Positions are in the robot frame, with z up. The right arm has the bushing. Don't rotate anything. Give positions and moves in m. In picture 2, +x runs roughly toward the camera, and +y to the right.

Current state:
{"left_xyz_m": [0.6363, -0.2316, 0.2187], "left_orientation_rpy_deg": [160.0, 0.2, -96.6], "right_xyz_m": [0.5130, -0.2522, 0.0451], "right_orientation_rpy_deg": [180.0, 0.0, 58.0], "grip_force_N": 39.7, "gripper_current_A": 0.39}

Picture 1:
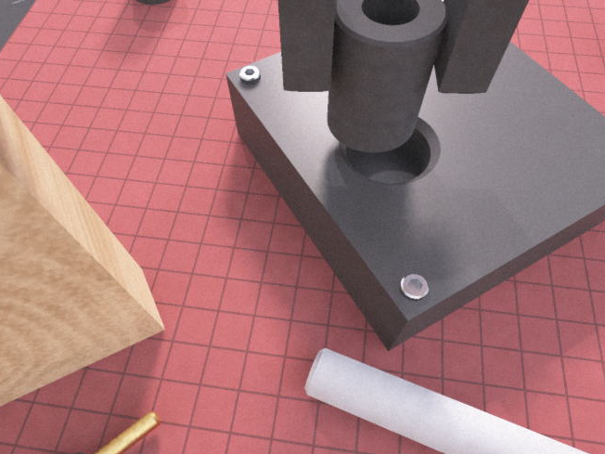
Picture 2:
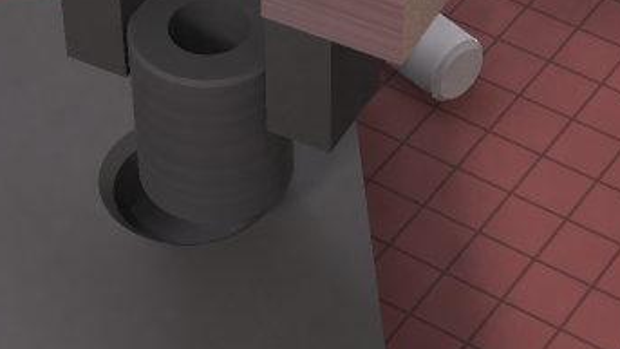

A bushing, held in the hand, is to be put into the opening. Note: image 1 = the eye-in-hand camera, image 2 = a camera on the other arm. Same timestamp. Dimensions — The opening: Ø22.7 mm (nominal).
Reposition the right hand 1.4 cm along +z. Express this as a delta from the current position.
[0.0000, 0.0000, 0.0140]
